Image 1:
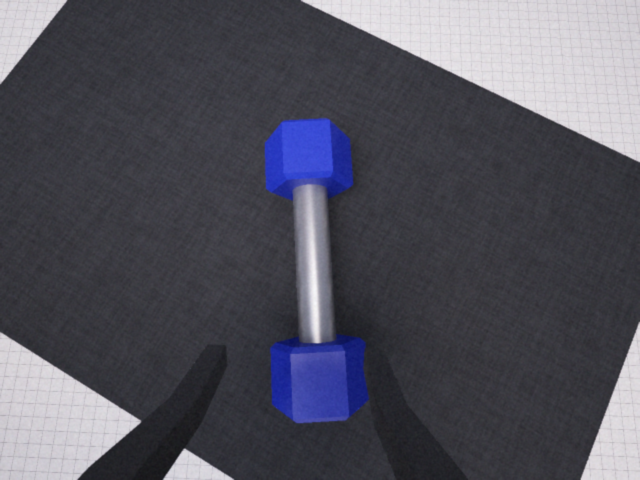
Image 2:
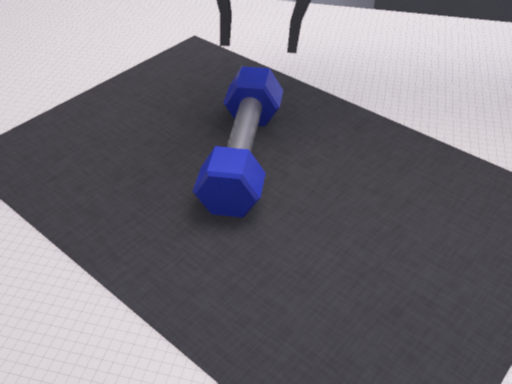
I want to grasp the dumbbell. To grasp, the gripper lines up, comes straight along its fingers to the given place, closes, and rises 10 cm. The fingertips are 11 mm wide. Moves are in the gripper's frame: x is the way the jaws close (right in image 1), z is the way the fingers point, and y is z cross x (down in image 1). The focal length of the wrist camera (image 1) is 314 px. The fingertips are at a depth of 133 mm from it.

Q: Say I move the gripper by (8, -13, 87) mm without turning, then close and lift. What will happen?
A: It's held firmly, and lifts cleanly.

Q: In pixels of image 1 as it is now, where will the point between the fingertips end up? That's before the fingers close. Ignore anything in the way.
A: (317, 261)

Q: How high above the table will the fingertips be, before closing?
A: 23 mm

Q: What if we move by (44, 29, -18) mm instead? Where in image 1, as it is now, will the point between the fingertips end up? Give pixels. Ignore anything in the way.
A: (404, 453)

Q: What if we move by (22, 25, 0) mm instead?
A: (343, 407)
